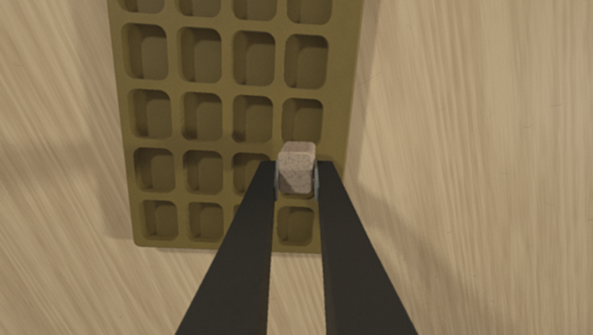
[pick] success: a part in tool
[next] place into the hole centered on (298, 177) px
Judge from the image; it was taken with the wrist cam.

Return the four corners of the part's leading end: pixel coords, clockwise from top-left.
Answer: (286, 142), (313, 143), (313, 177), (286, 176)
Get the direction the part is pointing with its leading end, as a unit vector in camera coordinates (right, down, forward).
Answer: [0.12, -0.30, 0.95]
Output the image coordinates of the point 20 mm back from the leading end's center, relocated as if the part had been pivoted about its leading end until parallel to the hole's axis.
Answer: (301, 173)
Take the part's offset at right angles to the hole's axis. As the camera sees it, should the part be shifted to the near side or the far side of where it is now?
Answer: the far side
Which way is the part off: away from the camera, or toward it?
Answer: toward
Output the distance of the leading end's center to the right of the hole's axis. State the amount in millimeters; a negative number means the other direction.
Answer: +1.6
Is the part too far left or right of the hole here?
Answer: right
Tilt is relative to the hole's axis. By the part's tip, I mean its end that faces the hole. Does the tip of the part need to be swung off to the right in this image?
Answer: No.
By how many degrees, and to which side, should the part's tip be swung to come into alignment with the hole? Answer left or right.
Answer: 8 degrees, left
